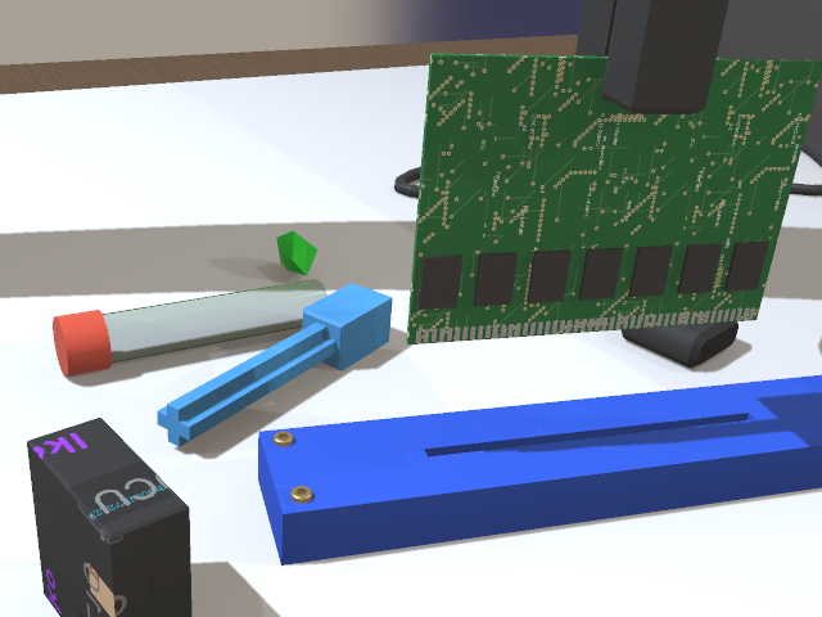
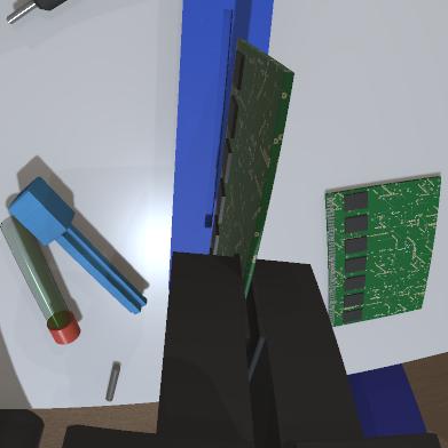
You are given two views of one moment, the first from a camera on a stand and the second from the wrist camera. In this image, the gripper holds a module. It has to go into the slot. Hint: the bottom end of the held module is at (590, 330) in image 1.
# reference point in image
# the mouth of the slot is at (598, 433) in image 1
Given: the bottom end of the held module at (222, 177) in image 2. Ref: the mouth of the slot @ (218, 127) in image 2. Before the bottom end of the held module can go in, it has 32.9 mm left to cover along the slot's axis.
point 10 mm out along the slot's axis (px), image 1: (604, 402)
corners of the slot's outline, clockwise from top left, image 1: (426, 448), (746, 413), (753, 419), (431, 456)
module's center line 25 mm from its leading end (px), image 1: (606, 240)
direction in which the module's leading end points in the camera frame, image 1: [-0.08, 0.89, 0.44]
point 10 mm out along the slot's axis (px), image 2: (219, 134)
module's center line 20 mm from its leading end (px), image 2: (225, 203)
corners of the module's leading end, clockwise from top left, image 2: (236, 45), (241, 46), (208, 278), (204, 278)
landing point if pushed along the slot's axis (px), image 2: (217, 146)
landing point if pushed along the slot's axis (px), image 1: (570, 437)
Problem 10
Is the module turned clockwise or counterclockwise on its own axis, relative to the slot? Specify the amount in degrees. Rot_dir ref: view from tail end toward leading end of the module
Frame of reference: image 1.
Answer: 1.3° clockwise
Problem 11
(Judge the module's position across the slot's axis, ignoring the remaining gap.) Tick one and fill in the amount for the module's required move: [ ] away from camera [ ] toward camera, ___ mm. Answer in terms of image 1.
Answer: Away from camera, 5.0 mm
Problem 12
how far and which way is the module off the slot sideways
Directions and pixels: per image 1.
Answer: 7.1 mm left
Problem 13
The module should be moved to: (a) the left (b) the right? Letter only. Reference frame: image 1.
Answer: b
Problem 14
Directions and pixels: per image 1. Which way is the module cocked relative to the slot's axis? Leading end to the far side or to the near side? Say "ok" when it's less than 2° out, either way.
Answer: ok
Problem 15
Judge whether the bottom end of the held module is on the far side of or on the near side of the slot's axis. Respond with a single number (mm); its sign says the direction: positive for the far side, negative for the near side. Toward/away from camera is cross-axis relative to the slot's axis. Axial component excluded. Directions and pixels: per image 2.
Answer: 8.5
